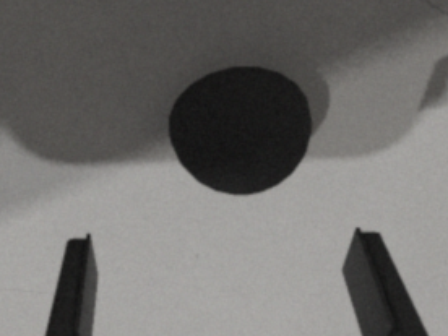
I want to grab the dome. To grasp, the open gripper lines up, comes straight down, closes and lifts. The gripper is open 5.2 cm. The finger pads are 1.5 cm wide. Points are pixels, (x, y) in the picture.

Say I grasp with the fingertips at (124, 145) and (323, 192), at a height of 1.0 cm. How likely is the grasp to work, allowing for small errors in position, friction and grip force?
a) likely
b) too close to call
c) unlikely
b
